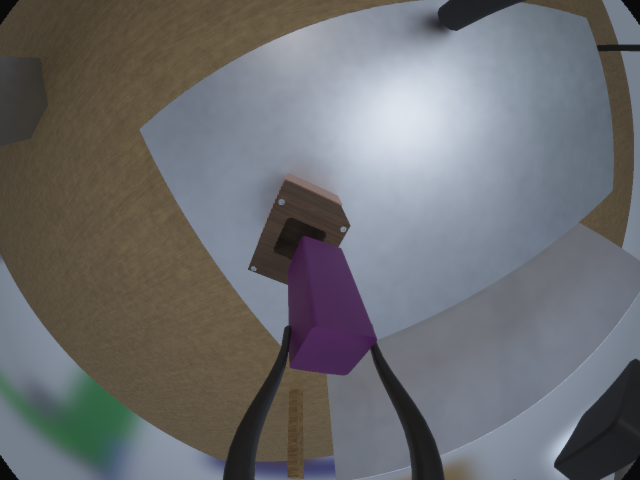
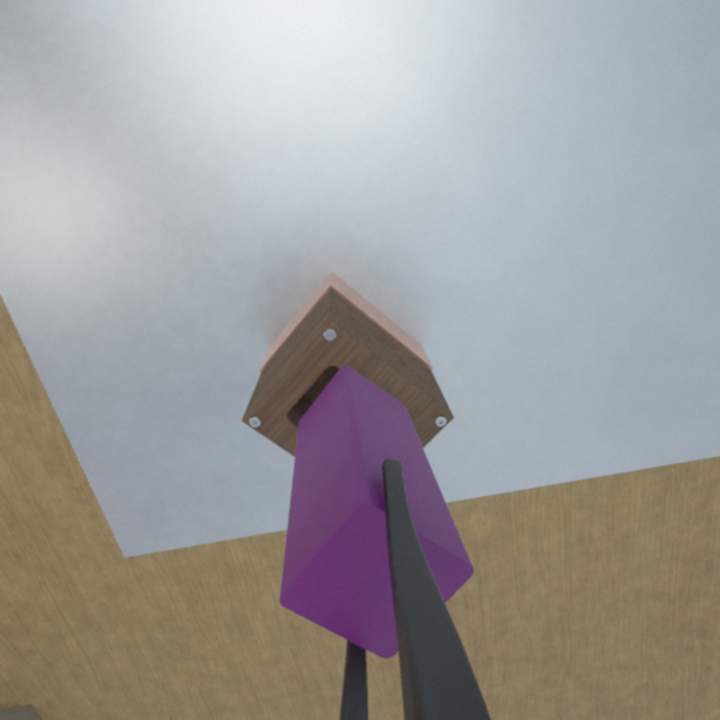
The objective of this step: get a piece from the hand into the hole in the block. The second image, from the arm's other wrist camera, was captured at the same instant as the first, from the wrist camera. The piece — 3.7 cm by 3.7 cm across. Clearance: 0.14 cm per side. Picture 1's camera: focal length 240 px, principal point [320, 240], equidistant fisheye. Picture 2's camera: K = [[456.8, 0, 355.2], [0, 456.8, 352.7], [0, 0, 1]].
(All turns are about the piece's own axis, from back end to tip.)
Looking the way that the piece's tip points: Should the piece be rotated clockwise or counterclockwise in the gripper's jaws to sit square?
Counterclockwise
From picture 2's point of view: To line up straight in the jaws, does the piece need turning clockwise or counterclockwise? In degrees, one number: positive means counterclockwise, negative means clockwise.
26
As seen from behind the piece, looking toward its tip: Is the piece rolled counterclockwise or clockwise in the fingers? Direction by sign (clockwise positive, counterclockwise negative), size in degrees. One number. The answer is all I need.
26
